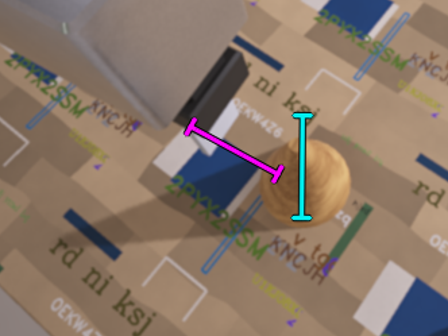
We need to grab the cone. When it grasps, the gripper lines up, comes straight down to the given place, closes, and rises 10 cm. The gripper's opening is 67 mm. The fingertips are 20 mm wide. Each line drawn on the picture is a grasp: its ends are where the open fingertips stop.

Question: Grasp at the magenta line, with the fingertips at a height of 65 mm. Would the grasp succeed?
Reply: No
